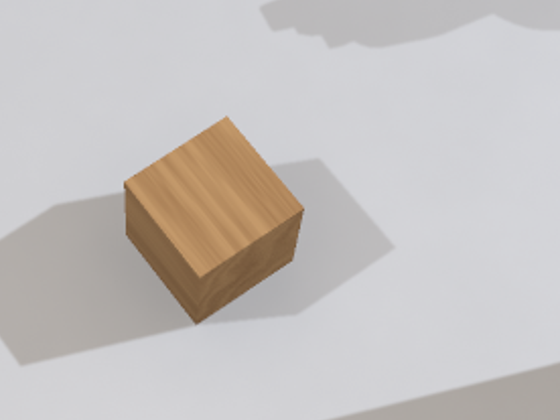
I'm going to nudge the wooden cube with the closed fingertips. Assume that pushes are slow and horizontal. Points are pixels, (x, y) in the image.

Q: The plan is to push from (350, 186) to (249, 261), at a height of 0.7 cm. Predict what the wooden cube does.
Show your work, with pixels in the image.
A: In the image, it goes mostly left.
The center of mass is at (211, 222). Projected to the push's height, it's at (209, 240).
The push's line passes below the center of mass.
Pushing left, below the center of mass, turns it clockwise.
Answer: It slides, and turns clockwise by about 50° (seen from above).
